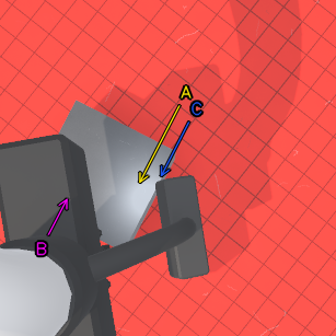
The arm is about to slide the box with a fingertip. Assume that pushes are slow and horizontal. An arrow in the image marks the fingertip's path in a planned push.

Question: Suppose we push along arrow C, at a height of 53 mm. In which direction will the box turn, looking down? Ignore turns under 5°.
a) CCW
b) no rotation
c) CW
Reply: c
